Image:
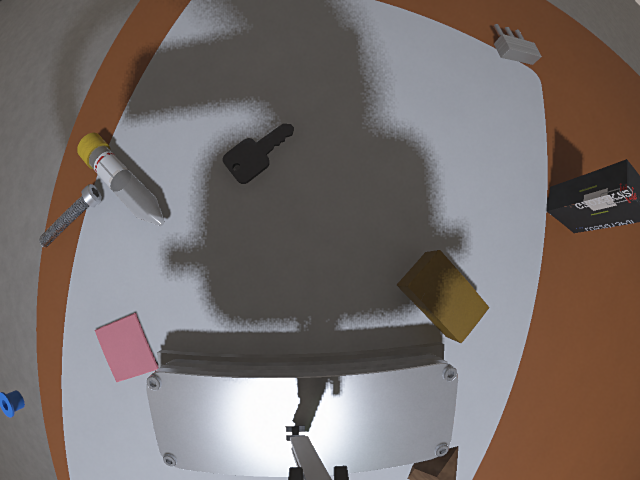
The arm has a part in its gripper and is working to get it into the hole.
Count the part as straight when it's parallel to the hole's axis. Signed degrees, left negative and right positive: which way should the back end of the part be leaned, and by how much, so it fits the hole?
-9°
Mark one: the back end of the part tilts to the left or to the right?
right
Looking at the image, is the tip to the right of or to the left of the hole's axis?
right
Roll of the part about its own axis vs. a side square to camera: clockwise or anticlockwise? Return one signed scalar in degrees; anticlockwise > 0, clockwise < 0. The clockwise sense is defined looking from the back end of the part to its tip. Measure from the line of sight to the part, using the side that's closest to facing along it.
-15
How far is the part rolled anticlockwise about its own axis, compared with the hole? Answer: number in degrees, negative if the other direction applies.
0
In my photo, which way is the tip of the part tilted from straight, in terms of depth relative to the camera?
Away from the camera
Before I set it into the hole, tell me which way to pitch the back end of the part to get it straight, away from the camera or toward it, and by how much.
Away from the camera by 8°
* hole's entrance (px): [295, 433]
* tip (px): [299, 443]
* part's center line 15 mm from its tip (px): [306, 460]
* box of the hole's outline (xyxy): [285, 425, 305, 441]
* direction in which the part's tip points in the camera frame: [-0.23, 0.22, 0.95]
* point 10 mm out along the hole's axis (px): [295, 446]
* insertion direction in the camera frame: [-0.07, 0.10, 0.99]
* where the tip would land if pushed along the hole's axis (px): [299, 434]
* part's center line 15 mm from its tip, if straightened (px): [300, 464]
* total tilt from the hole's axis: 12°
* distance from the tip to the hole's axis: 1.6 mm
